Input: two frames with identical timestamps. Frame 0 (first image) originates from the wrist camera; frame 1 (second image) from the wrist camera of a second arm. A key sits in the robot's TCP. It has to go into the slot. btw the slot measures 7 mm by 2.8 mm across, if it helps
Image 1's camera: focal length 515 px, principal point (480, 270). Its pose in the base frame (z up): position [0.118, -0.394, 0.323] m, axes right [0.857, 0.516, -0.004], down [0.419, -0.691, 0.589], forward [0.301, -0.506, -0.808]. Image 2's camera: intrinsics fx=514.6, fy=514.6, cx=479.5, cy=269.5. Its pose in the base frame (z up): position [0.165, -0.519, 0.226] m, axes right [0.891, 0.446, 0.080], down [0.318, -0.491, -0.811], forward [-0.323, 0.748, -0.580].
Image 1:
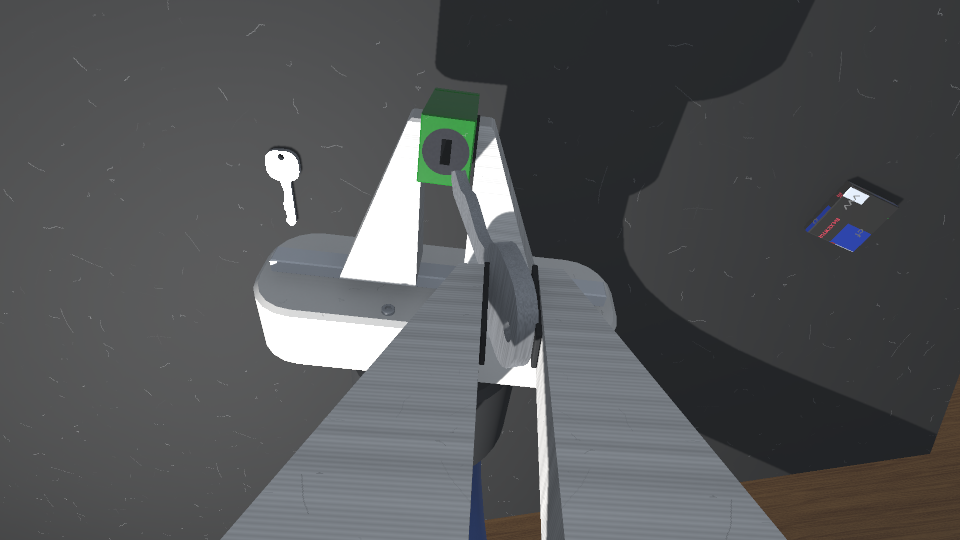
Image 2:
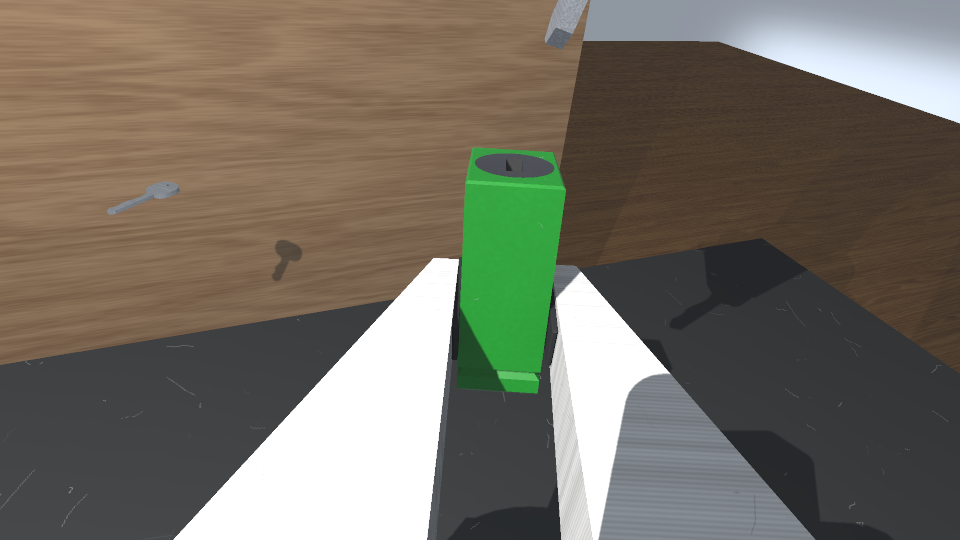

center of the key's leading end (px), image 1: (456, 175)
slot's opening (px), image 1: (445, 152)
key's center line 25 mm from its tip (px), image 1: (482, 240)
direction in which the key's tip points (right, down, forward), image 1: [-0.24, -0.67, 0.71]
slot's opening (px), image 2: (514, 164)
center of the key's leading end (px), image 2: (553, 44)
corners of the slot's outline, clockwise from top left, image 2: (505, 158), (522, 159), (523, 172), (506, 171)
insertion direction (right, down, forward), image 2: [-0.05, 0.88, 0.48]
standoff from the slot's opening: 17.9 mm
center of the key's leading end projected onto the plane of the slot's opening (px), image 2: (539, 166)
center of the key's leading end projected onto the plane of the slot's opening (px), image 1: (460, 153)

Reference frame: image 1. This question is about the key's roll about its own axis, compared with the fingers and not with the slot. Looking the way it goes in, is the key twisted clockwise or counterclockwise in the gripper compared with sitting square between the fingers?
It's twisted clockwise in the gripper.

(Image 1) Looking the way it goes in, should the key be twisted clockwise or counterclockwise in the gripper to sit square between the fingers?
It should be twisted counterclockwise in the gripper.

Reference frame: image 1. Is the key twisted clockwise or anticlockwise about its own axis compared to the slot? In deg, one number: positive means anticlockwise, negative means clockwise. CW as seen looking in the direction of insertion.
3.1

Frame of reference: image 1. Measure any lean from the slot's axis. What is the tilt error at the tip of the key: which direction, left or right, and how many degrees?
Left, 18.1°

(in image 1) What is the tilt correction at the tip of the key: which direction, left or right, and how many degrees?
Right, 18.1°

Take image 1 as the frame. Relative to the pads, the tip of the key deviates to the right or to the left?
left

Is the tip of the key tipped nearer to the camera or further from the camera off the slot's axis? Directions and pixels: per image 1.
nearer

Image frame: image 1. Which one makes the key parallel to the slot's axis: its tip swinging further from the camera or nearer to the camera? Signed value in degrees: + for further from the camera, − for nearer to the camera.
10.5

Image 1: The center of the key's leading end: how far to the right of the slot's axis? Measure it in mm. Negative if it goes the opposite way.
3.9

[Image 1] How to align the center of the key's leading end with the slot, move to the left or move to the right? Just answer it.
left
